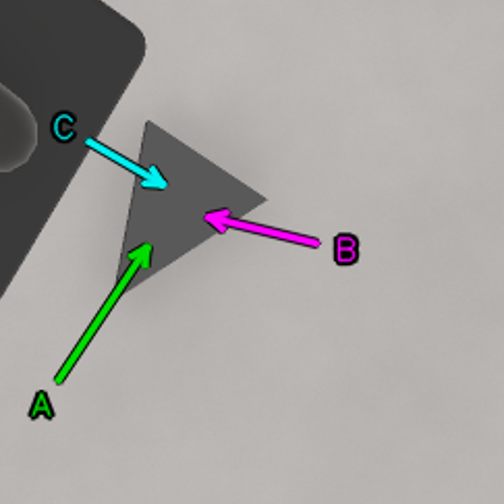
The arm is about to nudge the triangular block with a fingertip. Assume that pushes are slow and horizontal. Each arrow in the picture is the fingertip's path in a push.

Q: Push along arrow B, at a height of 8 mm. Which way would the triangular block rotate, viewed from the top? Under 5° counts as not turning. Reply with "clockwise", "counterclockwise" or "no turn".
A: counterclockwise
